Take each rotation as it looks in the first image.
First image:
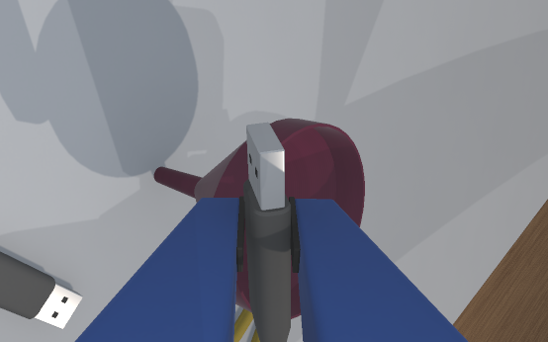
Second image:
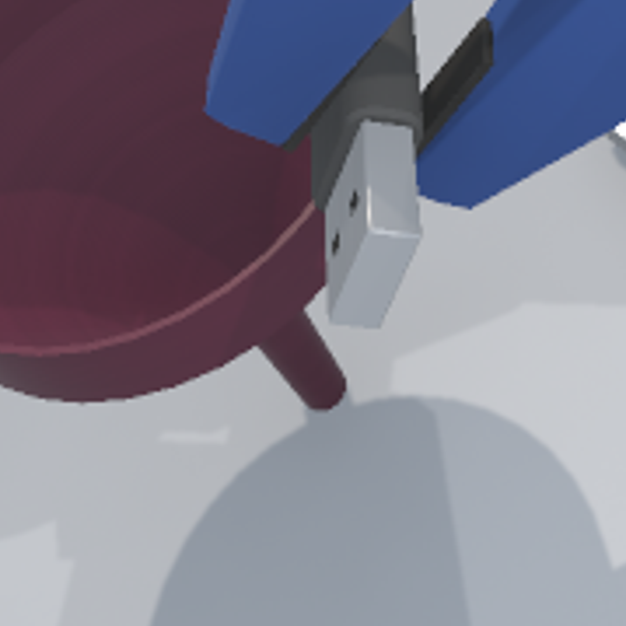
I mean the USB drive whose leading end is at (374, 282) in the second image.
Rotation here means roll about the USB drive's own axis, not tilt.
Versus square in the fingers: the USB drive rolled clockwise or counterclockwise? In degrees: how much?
Counterclockwise, 12°

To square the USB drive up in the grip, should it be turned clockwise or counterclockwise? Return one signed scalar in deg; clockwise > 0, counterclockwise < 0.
12
